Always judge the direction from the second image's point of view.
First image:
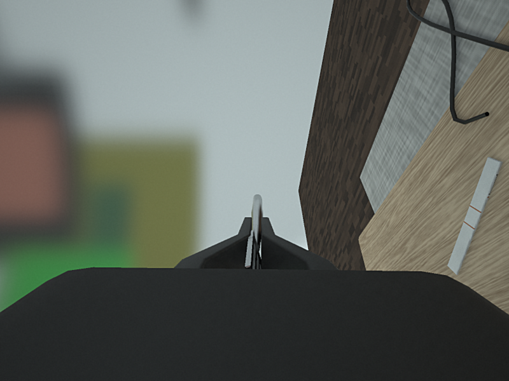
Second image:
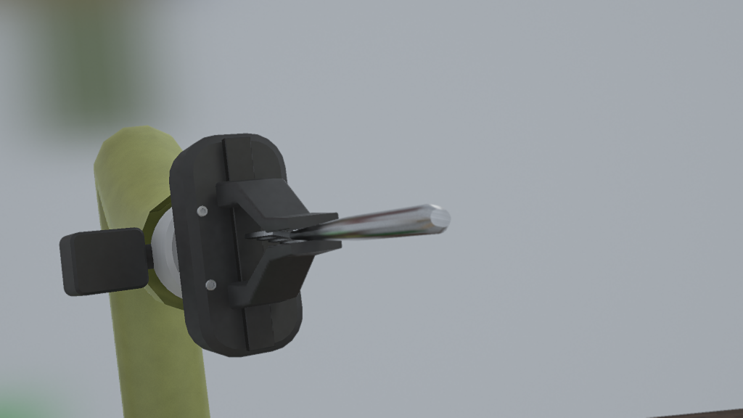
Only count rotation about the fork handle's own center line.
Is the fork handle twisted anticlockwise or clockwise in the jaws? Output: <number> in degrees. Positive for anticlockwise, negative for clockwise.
-15
